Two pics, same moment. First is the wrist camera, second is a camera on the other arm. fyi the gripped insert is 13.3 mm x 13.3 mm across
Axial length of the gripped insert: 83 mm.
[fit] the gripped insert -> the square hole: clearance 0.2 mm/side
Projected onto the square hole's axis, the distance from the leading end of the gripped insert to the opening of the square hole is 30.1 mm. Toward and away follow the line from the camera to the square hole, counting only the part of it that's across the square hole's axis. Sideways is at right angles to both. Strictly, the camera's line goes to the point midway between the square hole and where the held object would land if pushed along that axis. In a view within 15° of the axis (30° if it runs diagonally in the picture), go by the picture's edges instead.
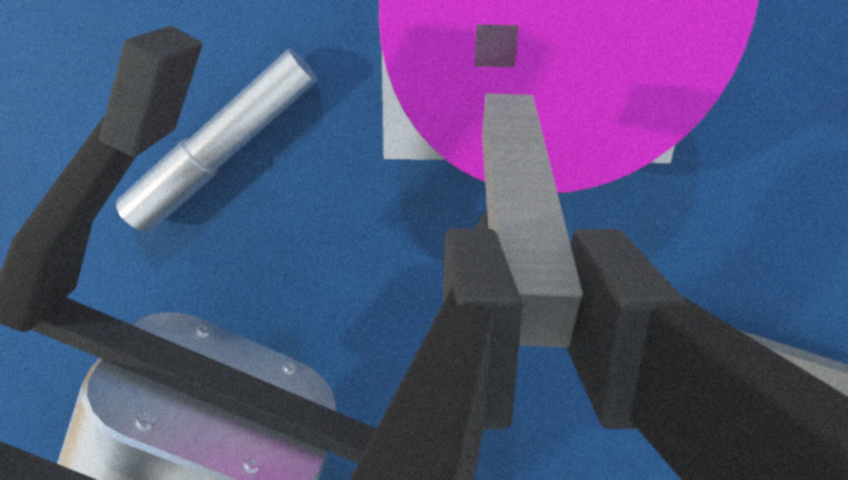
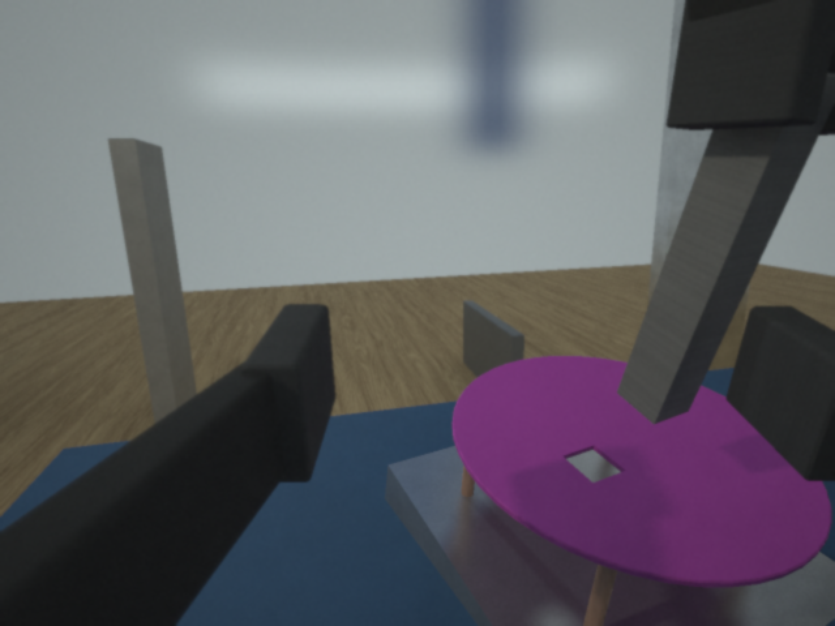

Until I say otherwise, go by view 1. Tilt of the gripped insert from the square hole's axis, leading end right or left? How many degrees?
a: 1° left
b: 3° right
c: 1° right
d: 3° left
b
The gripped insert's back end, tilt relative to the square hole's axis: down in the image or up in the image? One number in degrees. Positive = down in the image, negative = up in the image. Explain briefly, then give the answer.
Leading end at (506,115)
50 mm back along its center line: (521,214)
If it were straight, that would be at (536,182)
The difference has a component of 33.5 px down in the image
At about 4.2 px/mm, that's 33.5 / 4.2 = 8.0 mm
Its back end leans asin(8.0 / 50) = 9° that way, so its leading end points up in the image
Answer: 9
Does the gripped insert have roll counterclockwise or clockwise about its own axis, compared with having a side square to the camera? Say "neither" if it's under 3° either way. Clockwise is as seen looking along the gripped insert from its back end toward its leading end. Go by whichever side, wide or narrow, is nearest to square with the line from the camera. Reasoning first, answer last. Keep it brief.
Across its leading end, its midline runs from (483,114) to (529,116)
Square to the camera, that would run from (483,119) to (529,111)
So it's rolled about 14° clockwise
Answer: Clockwise
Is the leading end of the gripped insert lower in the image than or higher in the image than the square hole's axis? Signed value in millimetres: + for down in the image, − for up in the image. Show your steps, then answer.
Leading end at (506,115), square hole at (496,46)
Gap along the axis ≈ 30.1 mm
Pushed straight in, it lands at (495,89)
Its miss has a component of 42.8 px down in the image
Scale that way ≈ 3.08 px/mm
Offset = 42.8 / 3.08 = 13.9 mm
Answer: 13.9
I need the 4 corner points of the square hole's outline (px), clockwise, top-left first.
(476,24), (519,24), (515,68), (474,68)
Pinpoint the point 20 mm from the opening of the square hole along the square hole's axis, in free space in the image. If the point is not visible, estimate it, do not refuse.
(503,59)
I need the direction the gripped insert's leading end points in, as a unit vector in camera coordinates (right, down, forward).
[0.06, -0.61, 0.79]
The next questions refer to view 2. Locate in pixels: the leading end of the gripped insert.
(651,402)
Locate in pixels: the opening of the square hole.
(593,463)
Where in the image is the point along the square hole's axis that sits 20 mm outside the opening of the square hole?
(605,409)
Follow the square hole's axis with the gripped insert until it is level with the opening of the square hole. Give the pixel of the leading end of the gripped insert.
(629,490)
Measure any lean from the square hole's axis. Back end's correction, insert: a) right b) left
b
